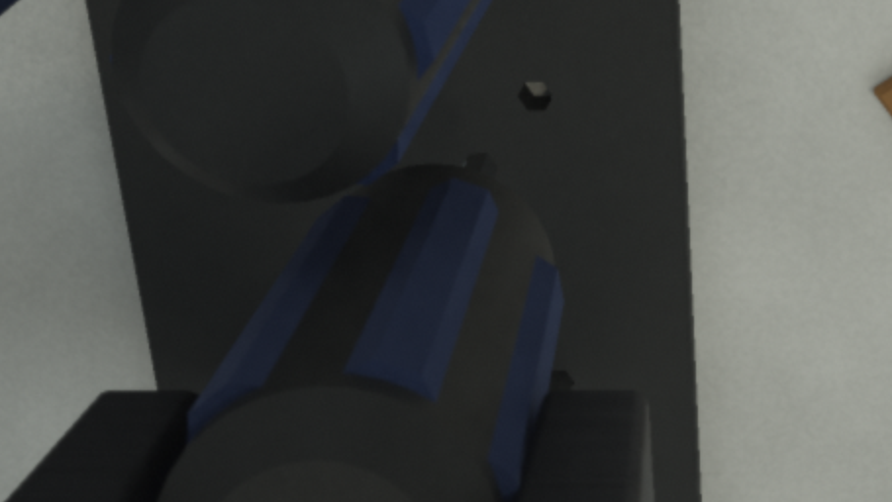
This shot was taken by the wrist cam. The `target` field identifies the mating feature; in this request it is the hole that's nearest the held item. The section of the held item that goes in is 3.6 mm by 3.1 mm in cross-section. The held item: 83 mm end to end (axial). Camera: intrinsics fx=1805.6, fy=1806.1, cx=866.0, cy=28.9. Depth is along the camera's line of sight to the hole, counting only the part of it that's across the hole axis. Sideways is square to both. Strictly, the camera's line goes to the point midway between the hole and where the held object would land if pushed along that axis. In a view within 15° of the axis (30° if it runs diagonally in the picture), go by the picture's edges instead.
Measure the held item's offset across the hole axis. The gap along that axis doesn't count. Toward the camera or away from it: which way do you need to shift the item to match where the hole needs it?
Away

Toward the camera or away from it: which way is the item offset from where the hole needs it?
Toward

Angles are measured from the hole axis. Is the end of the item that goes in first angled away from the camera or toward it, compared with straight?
away

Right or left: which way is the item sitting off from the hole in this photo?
left

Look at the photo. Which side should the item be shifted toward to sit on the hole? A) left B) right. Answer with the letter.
B

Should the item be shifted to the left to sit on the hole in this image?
No
